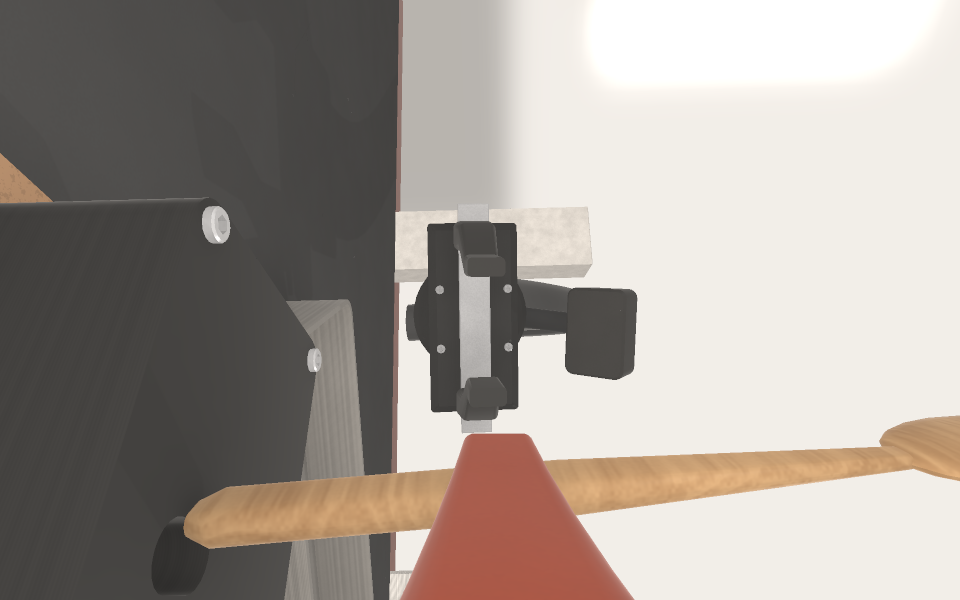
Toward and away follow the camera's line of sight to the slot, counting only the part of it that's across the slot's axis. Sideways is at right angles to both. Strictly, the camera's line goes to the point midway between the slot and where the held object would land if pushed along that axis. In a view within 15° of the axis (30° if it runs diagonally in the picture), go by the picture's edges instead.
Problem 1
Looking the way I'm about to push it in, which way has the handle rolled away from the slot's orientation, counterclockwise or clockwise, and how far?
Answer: Counterclockwise, 39°.
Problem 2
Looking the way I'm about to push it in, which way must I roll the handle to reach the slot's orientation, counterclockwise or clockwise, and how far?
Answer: Clockwise, 39°.
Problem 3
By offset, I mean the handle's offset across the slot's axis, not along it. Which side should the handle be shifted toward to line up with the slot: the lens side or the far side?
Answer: the lens side
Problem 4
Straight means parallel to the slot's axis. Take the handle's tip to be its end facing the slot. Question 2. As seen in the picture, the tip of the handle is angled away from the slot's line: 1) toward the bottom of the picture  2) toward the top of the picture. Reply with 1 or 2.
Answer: 1
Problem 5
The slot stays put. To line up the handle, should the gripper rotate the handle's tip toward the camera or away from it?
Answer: Rotate the tip 2° away from the camera.
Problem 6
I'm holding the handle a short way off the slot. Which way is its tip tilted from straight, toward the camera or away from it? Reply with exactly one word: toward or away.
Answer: toward
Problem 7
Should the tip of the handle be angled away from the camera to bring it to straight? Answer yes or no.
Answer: yes
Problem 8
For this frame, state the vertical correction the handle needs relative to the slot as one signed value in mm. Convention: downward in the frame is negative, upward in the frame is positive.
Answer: -5.6 mm
